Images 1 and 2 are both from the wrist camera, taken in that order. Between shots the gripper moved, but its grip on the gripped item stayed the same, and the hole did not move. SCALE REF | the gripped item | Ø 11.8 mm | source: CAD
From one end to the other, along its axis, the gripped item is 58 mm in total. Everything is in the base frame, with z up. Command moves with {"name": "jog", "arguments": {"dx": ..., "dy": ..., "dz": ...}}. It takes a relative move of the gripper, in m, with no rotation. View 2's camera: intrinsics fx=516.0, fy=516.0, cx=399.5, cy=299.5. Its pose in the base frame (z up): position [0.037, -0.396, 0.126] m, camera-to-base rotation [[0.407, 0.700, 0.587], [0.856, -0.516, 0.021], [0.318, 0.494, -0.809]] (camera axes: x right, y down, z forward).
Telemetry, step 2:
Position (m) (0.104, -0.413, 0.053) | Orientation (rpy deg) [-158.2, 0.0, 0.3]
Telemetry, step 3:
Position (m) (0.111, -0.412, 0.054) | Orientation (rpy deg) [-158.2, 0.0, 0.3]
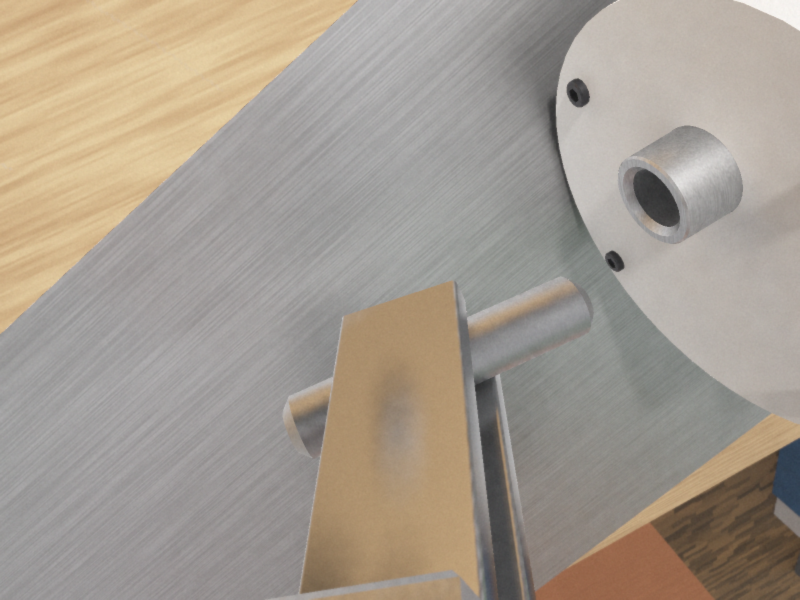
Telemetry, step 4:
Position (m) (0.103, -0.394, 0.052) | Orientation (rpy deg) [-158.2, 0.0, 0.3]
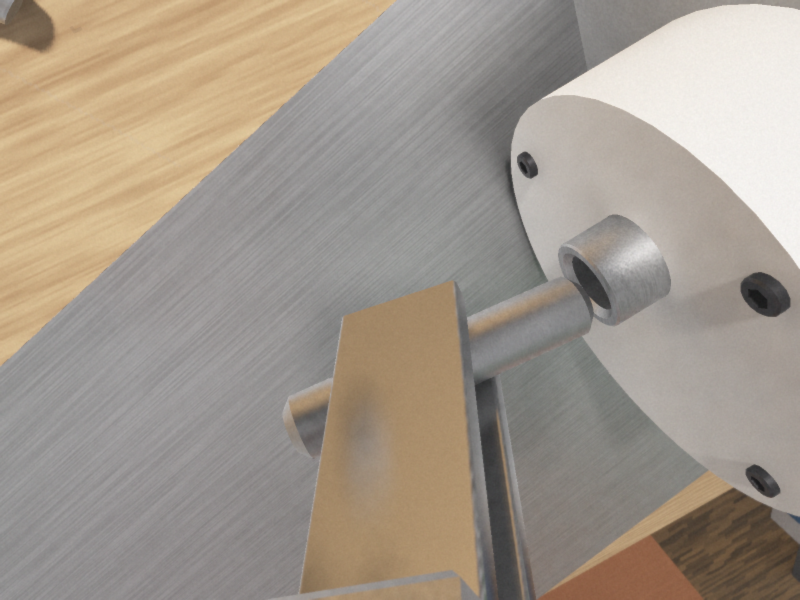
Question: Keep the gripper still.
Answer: {"name": "jog", "arguments": {"dx": 0.000, "dy": 0.000, "dz": 0.000}}

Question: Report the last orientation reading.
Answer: [-158.2, 0.0, 0.3]

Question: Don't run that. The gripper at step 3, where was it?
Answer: (0.111, -0.412, 0.054)
